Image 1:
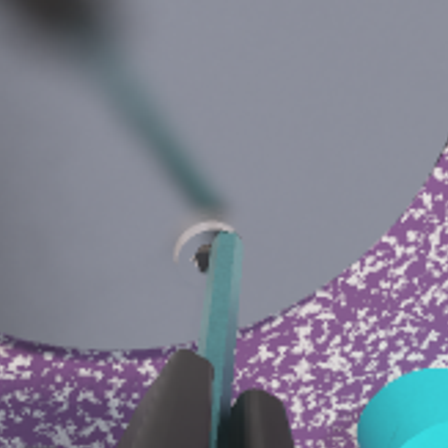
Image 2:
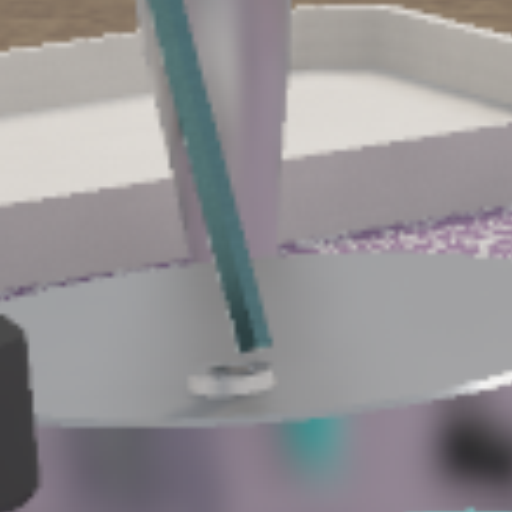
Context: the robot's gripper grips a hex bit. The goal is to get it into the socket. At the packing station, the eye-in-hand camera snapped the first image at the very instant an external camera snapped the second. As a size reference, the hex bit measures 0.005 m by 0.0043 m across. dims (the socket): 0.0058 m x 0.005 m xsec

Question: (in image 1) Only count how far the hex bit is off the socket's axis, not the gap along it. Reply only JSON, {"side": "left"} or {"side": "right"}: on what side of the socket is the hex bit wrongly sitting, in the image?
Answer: {"side": "right"}
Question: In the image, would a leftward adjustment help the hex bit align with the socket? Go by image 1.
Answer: Yes
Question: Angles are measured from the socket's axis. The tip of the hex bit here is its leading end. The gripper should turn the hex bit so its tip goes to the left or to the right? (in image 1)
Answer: So the tip goes to the left.
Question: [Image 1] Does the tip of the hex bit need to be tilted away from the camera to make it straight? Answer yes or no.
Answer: no
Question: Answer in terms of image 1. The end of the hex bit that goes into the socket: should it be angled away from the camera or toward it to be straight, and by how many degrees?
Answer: Toward the camera, 15.3°
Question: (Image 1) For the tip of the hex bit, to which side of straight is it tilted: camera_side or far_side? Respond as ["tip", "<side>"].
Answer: ["tip", "far_side"]
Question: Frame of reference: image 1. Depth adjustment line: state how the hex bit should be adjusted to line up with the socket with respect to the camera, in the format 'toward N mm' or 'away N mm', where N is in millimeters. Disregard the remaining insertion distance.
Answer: away 3 mm
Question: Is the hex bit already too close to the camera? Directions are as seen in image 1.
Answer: Yes
